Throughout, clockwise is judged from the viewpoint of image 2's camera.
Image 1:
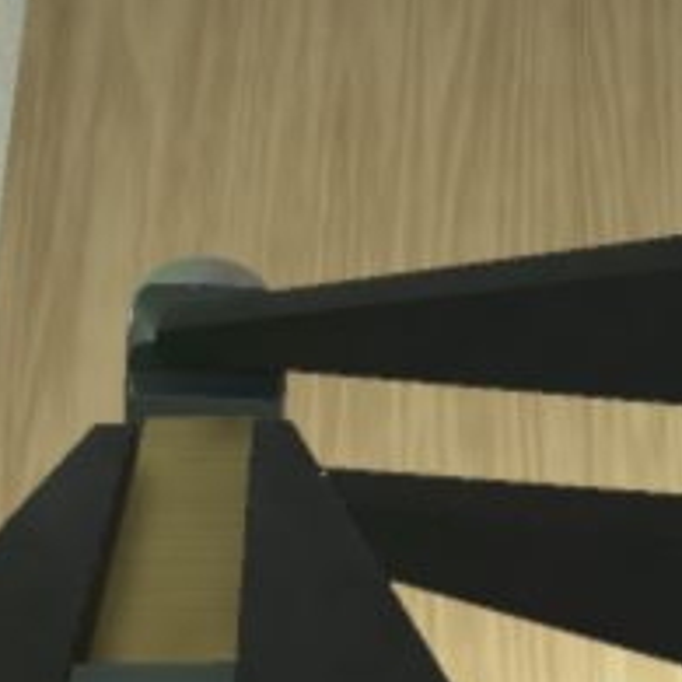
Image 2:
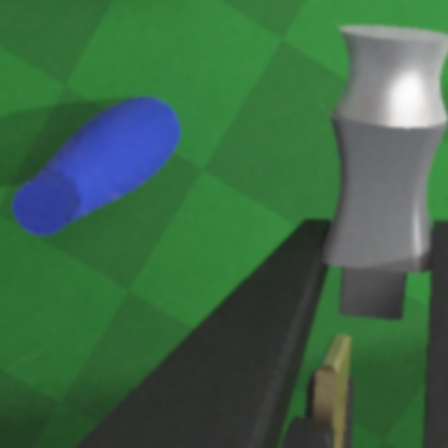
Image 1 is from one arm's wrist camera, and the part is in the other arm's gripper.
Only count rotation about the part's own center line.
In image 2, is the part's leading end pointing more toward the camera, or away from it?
away
